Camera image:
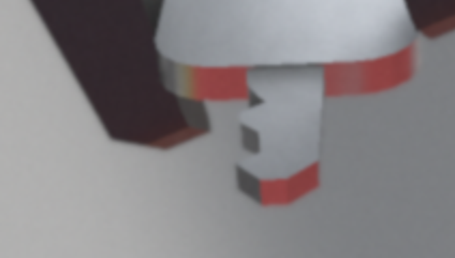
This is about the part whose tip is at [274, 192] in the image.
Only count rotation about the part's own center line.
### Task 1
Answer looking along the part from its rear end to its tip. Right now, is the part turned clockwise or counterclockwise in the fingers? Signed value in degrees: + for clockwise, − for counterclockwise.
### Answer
-22
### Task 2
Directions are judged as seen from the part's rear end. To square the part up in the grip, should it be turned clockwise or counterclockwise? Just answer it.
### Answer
Clockwise
